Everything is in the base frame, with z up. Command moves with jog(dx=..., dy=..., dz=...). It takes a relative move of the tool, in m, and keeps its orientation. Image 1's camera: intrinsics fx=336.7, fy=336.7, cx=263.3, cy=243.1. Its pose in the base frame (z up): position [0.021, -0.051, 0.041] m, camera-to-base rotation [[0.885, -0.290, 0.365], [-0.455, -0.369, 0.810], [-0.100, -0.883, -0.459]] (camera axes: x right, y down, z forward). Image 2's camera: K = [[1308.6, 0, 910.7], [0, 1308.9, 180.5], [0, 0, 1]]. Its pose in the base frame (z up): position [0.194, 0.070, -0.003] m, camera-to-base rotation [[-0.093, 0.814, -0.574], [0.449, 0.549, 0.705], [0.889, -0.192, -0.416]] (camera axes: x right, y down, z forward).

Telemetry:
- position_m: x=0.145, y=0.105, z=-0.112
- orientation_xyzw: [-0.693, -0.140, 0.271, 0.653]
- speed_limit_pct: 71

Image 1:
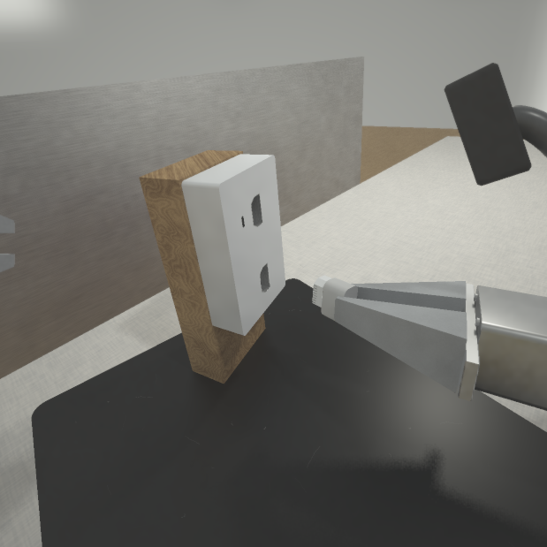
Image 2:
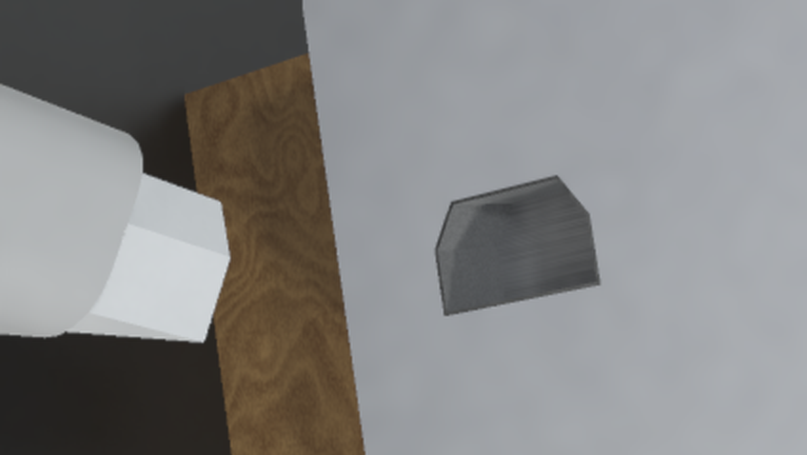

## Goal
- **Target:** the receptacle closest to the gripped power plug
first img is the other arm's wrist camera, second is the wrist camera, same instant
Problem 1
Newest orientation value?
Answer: [-0.693, -0.140, 0.271, 0.653]
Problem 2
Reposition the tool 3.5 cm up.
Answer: jog(dx=0.000, dy=0.000, dz=0.035)
